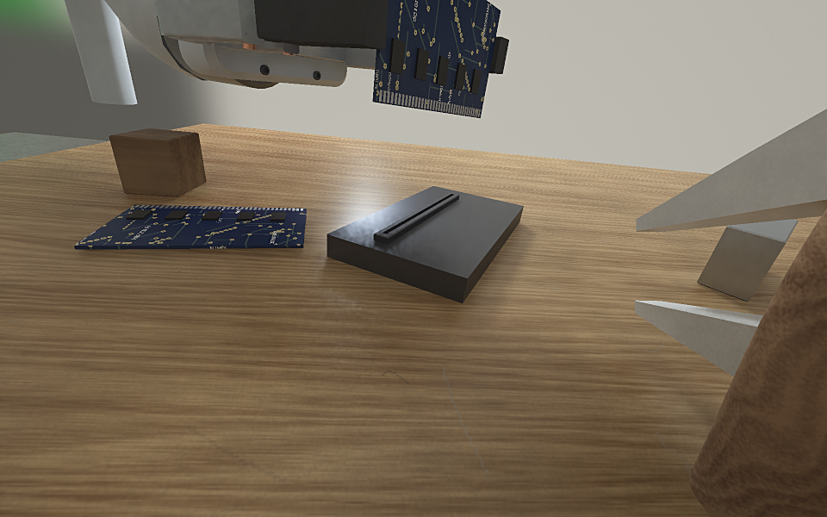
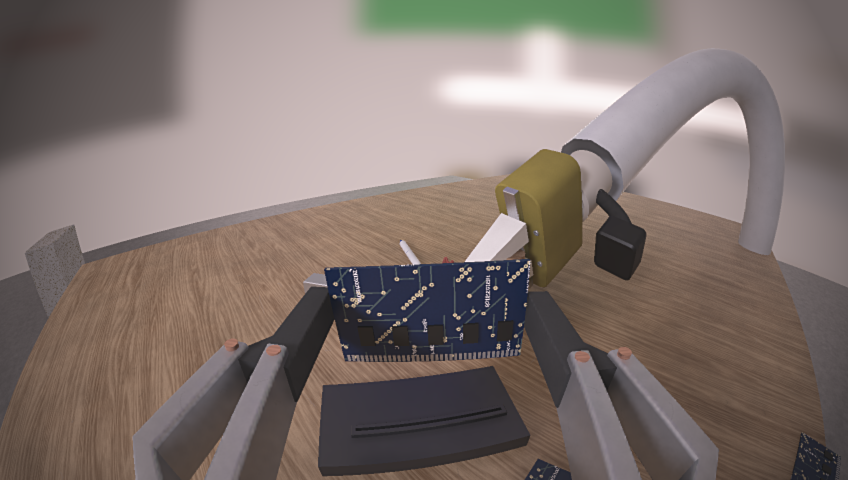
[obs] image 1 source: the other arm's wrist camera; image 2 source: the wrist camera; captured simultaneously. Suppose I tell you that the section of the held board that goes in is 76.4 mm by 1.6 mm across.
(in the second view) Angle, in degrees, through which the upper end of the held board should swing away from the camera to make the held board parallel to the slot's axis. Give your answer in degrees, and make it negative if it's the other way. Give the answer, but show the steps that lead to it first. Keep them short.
If it were straight, the held board would be seen about 49° from end-on
It's seen about 48° from end-on
Its upper end leans 49 - 48 = 1° closer to the camera, so its lower end points farther from the camera
Final answer: +1
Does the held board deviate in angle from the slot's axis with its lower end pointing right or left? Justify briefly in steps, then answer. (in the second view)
Lower end at [431, 360]
30 mm back along its center line: [428, 301]
If it were straight, that would be at [432, 301]
The difference has a component of 4.4 px left
At about 2.63 px/mm, that's 4.4 / 2.63 = 1.7 mm
Its upper end leans asin(1.7 / 30) = 3° that way, so its lower end points right
Final answer: right
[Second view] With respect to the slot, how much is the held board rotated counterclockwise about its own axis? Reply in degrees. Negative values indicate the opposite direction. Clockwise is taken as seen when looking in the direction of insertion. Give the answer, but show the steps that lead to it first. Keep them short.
Across its lower end, its midline runs from [348, 360] to [516, 354]
Matched to the slot, that would run from [347, 372] to [511, 344]
So it's rolled about 12° clockwise
Final answer: -12
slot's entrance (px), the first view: [425, 210]
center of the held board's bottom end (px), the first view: [437, 111]
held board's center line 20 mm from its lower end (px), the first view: [444, 57]
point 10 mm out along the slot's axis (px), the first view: [427, 189]
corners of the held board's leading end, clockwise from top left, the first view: [375, 102], [379, 102], [478, 118], [476, 117]
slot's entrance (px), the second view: [430, 421]
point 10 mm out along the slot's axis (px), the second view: [430, 409]
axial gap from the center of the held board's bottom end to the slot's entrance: 43.4 mm
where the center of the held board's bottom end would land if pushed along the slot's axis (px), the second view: [431, 421]
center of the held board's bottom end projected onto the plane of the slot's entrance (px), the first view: [425, 210]
